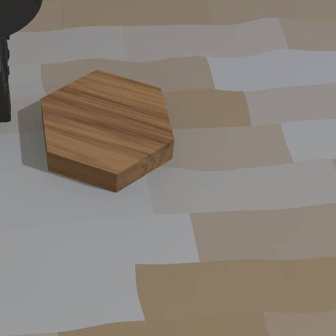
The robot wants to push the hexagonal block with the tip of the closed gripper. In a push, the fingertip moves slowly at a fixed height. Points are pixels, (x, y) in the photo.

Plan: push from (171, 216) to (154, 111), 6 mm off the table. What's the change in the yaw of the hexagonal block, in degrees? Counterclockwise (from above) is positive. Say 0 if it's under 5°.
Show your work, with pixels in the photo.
In the photo, it goes mostly up.
The center of mass is at (106, 128).
The push's line passes right of the center of mass.
Pushing up, right of the center of mass, turns it counterclockwise.
Answer: 41
